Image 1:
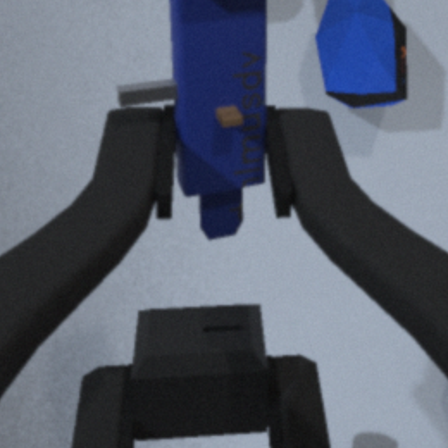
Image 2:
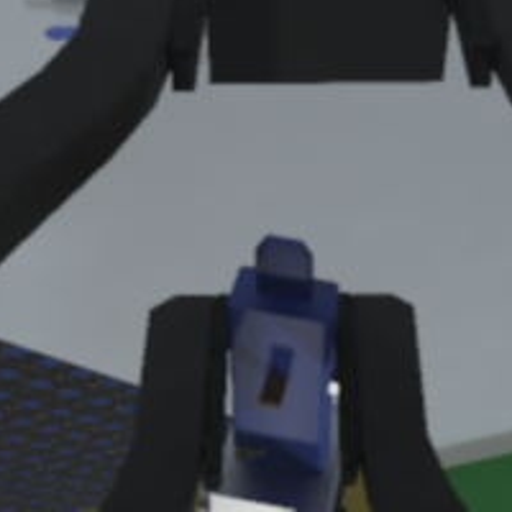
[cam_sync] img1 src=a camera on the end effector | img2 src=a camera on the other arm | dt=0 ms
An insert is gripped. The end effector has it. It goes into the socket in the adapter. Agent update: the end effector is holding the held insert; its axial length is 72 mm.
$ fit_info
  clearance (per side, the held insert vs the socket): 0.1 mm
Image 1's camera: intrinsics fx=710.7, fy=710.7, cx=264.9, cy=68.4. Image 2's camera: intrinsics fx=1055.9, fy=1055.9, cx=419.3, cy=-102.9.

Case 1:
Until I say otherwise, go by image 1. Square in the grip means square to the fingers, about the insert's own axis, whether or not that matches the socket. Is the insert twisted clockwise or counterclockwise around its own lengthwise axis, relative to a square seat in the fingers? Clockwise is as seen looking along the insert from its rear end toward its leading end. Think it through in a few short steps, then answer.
Across its leading end, its midline runs from (207, 239) to (235, 233)
Square in the fingers, that would run from (207, 237) to (236, 235)
So it's rolled about 14° counterclockwise
Answer: counterclockwise
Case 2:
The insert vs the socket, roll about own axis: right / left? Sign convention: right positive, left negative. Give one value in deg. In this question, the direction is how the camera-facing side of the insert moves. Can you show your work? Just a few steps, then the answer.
Across its leading end, its midline runs from (207, 239) to (235, 233)
Matched to the socket, that would run from (207, 237) to (236, 235)
So it's rolled about 14° right
Answer: +14
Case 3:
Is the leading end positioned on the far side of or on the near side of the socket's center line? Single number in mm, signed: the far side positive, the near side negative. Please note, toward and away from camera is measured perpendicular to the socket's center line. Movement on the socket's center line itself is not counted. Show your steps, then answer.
Image 1: leading end at (222, 236), socket at (222, 328)
Image 2: leading end at (284, 239), socket at (286, 47)
Let g be the gap along the axis, d the offset away from image 1's camera, and s the offset to the right in image 1
s ≈ 0.1 mm
In image 1 it looks 12.8 mm out along the axis: 0.73 g + 0.68 d = 12.8
In image 2 it looks 20.5 mm out along the axis: 0.73 g - 0.68 d + 0.01 s = 20.5
Solving: g = 22.8 mm, d = -5.7 mm
Answer: -5.7
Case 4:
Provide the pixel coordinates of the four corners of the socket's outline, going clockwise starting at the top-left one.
(202, 326), (242, 324), (242, 330), (202, 332)
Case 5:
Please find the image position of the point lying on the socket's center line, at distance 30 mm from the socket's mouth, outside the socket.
(220, 174)
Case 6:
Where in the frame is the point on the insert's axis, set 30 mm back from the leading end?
(219, 47)
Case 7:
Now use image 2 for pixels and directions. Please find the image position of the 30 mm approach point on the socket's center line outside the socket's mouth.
(284, 239)
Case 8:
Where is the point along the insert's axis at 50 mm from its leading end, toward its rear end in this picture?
(282, 476)
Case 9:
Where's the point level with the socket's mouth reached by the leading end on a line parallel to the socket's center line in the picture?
(286, 87)
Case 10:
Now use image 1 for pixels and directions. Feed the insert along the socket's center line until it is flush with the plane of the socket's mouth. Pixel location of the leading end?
(223, 353)
